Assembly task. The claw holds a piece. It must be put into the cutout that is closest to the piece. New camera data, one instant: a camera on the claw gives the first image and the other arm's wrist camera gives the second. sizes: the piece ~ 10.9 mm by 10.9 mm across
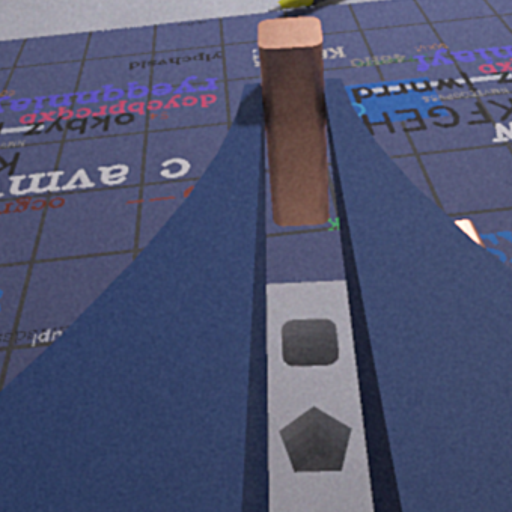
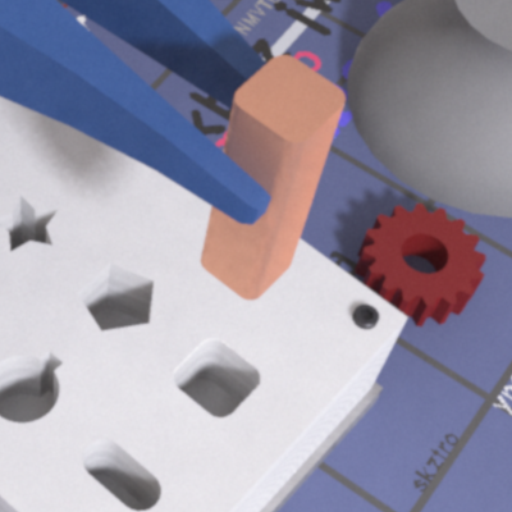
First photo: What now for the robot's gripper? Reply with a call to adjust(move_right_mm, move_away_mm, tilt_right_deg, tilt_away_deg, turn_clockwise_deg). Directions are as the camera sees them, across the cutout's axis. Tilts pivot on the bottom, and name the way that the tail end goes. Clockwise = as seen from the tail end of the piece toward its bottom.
adjust(0.0, 0.4, 0, 0, 0)
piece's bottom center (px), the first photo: (300, 206)
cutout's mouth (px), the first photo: (309, 341)
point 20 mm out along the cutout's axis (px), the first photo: (305, 274)
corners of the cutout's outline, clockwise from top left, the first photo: (280, 320), (335, 318), (340, 364), (282, 366)
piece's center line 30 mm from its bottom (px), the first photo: (292, 74)
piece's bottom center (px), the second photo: (246, 260)
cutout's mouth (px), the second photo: (217, 377)
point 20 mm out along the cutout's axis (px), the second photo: (231, 322)
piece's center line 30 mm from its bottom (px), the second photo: (278, 139)
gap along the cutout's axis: 39 mm
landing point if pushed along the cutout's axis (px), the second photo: (215, 375)
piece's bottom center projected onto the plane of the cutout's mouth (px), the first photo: (309, 343)
